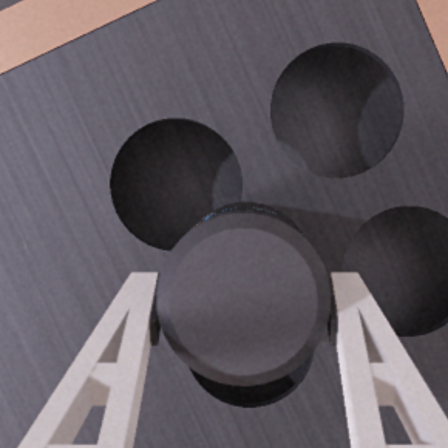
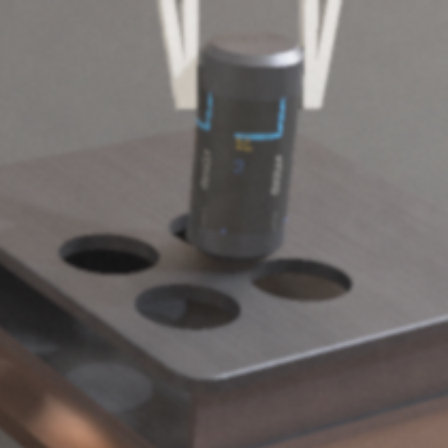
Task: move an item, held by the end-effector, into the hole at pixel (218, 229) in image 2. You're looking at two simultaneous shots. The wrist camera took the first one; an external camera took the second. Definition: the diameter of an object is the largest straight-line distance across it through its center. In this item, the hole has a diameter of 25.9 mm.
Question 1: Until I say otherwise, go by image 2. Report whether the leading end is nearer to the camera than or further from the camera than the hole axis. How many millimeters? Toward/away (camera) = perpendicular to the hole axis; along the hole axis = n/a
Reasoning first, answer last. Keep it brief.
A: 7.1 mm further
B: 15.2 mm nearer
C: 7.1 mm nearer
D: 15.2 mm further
Leading end at (234, 245), hole at (218, 229)
Gap along the axis ≈ 2.5 mm
Pushed straight in, it lands at (233, 254)
Its miss has a component of 23.5 px nearer to the camera
Scale that way ≈ 1.55 px/mm
Offset = 23.5 / 1.55 = 15.2 mm
Final answer: B
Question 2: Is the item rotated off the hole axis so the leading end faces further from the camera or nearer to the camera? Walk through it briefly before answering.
If it were straight, the item would be seen about 67° from end-on
It's seen about 68° from end-on
Its back end leans 68 - 67 = 1° further from the camera, so its leading end points nearer to the camera
Final answer: Nearer
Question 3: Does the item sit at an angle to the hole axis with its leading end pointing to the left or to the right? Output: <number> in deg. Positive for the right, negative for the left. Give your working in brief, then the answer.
Leading end at (234, 245)
50 mm back along its center line: (253, 52)
If it were straight, that would be at (254, 53)
The difference has a component of 1.1 px to the left
At about 4.18 px/mm, that's 1.1 / 4.18 = 0.3 mm
Its back end leans asin(0.3 / 50) = 0° that way
Final answer: 0
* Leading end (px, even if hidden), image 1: (246, 264)
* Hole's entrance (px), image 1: (249, 343)
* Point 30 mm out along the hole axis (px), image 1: (249, 371)
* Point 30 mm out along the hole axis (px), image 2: (229, 120)
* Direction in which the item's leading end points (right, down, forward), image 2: [-0.03, 0.87, 0.50]
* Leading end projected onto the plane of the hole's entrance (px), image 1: (246, 263)
